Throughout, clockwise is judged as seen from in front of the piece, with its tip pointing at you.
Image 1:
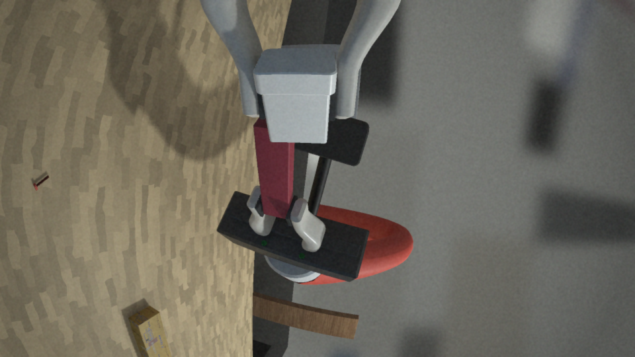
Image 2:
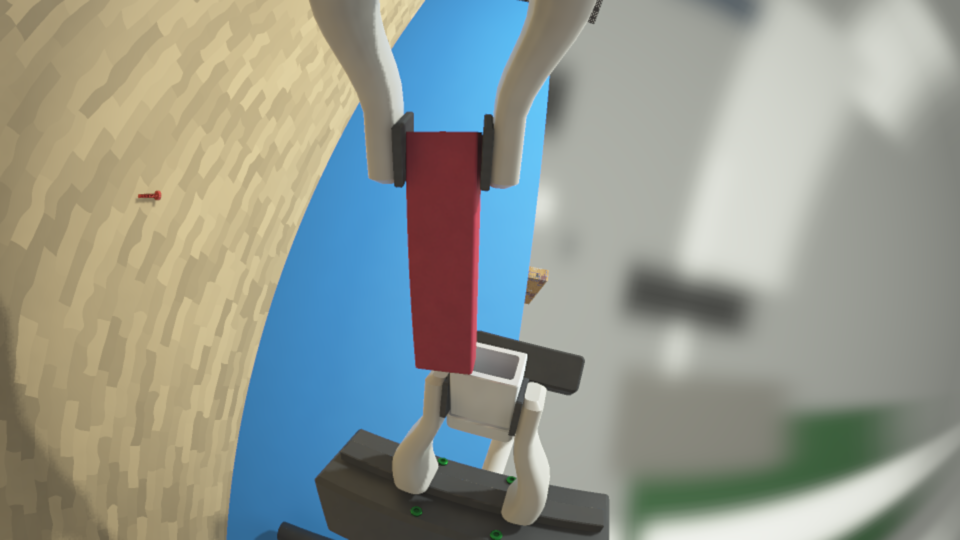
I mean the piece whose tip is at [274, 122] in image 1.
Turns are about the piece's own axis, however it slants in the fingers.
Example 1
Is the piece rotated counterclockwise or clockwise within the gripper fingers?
counterclockwise

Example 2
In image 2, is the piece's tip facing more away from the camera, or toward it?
away
